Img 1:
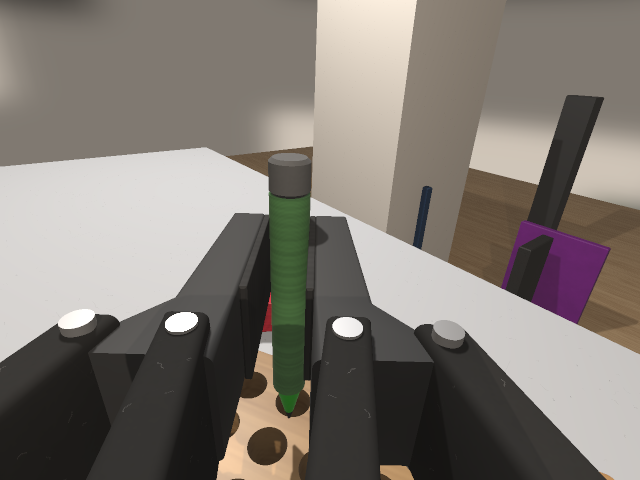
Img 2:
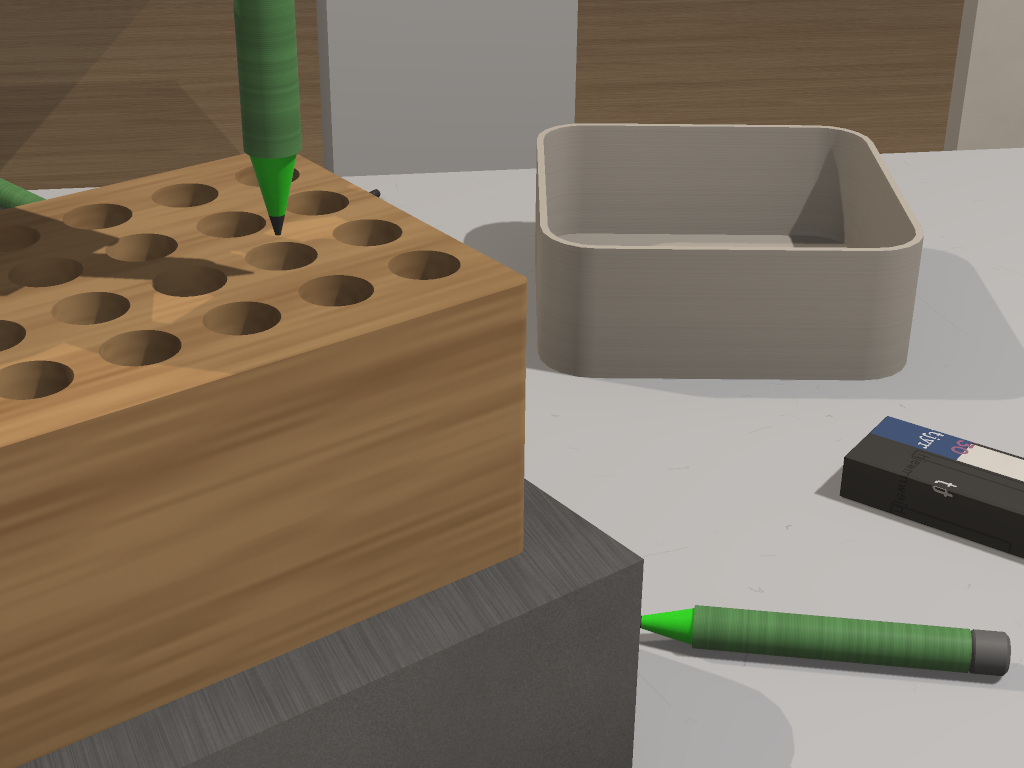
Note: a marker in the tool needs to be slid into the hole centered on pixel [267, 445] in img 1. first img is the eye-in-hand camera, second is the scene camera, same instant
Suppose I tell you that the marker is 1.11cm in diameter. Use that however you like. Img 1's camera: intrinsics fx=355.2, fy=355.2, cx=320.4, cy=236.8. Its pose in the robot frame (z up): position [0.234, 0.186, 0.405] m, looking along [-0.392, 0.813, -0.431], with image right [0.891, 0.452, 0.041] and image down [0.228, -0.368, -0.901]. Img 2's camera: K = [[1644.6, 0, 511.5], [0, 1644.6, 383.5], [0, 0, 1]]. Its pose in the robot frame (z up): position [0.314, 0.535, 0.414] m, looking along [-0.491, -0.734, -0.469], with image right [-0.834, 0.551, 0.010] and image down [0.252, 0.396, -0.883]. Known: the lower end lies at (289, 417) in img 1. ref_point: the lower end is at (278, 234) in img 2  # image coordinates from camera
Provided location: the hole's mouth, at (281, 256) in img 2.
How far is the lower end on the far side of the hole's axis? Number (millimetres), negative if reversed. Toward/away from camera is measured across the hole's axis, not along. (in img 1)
4

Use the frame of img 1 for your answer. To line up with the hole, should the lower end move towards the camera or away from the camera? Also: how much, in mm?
4 mm towards

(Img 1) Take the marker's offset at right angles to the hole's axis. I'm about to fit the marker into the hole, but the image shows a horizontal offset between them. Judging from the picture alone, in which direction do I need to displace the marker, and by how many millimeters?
Left, 8 mm.

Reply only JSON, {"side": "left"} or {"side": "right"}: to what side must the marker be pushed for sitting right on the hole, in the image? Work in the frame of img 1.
{"side": "left"}
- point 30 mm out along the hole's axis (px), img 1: (265, 386)
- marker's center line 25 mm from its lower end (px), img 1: (289, 366)
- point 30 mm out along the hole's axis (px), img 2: (272, 113)
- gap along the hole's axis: 9 mm
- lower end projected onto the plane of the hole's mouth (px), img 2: (280, 274)
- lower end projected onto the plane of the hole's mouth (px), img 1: (288, 432)
